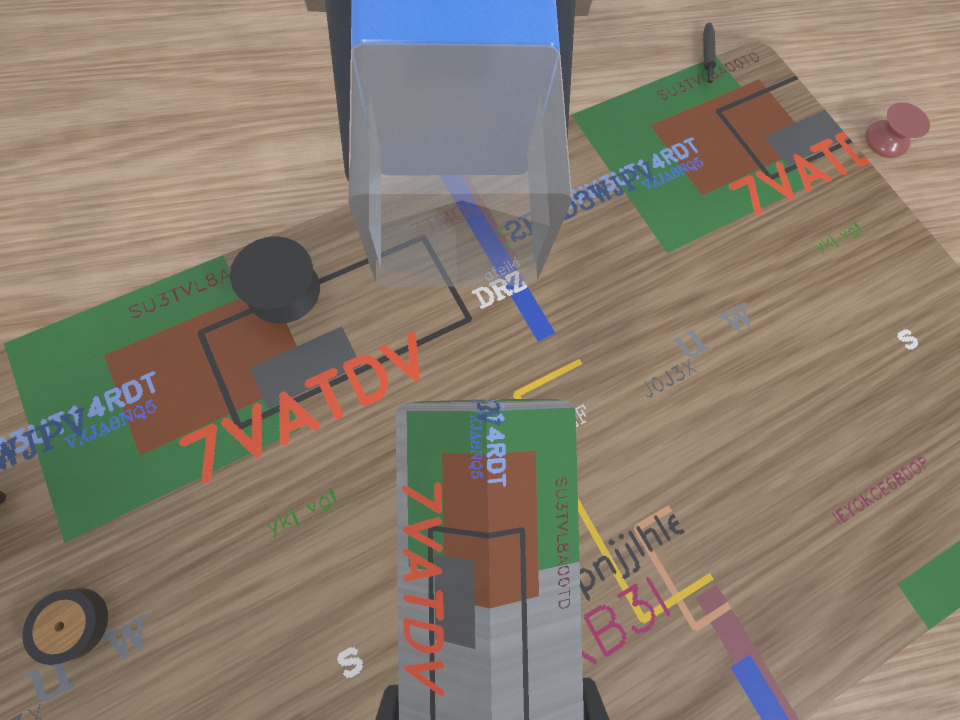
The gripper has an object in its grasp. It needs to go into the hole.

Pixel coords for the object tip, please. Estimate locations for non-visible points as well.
(484, 401)
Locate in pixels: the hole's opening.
(459, 248)
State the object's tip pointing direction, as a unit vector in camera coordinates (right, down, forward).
[-0.02, -1.00, 0.05]
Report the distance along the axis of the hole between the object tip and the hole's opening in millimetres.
33.0 mm
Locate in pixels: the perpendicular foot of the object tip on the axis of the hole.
(464, 403)
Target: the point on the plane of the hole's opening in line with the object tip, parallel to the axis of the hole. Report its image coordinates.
(478, 245)
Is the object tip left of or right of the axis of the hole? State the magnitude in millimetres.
right, 4.1 mm
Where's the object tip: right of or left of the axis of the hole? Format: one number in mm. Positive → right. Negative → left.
4.1
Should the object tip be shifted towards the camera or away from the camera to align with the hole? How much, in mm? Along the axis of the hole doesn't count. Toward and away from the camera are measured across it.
away, 1.4 mm
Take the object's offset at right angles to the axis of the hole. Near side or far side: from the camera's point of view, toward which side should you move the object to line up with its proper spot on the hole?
Far side
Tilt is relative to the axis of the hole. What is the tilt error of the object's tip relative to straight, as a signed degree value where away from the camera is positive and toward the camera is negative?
-10°
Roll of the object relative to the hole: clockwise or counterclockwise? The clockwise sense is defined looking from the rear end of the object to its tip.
counterclockwise
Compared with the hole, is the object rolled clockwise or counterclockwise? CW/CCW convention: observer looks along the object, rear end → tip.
counterclockwise
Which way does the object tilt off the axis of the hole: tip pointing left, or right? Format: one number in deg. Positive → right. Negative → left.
1
